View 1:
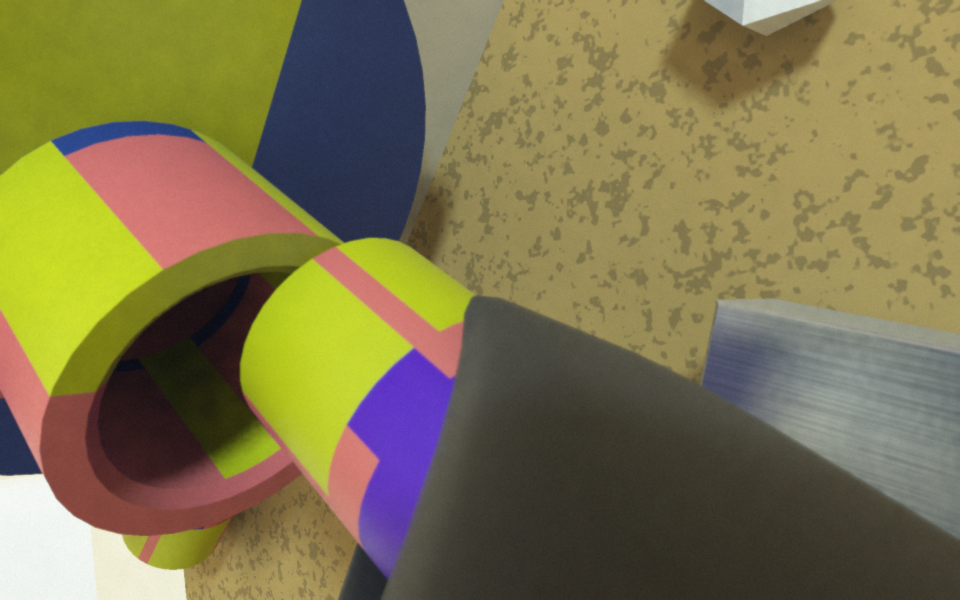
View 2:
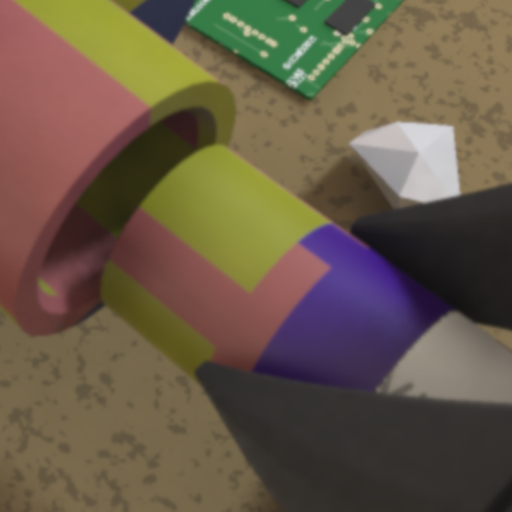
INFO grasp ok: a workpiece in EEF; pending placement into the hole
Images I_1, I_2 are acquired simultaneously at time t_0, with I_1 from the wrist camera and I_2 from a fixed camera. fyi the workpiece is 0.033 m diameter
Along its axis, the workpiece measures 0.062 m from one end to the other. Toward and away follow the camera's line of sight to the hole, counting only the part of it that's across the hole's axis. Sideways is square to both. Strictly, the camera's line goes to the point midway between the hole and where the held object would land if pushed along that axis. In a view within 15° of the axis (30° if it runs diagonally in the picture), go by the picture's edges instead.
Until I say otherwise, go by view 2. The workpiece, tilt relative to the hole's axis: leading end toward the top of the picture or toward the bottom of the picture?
Down
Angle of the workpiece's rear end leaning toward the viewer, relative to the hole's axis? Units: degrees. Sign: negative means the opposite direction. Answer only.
+1.2
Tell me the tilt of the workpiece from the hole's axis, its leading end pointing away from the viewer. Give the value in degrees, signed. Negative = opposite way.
+1.2
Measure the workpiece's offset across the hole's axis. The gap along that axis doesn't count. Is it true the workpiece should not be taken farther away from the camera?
Yes
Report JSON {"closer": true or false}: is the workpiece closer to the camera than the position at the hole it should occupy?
{"closer": false}
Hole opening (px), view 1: [245, 393]
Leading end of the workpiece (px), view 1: [345, 337]
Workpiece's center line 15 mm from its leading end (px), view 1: [406, 395]
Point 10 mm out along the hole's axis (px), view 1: [283, 438]
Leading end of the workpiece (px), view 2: [167, 226]
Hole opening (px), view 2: [130, 212]
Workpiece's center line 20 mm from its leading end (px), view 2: [263, 301]
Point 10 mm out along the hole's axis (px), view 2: [178, 252]
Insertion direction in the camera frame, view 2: [-0.68, -0.55, 0.50]
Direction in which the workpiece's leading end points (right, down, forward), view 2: [-0.69, -0.51, 0.51]
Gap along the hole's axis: 0.7 mm
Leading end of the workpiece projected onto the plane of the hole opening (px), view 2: [164, 224]
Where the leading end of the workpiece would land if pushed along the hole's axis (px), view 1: [342, 335]
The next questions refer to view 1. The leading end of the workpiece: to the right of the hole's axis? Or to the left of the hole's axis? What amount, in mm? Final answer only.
Right, 15.3 mm
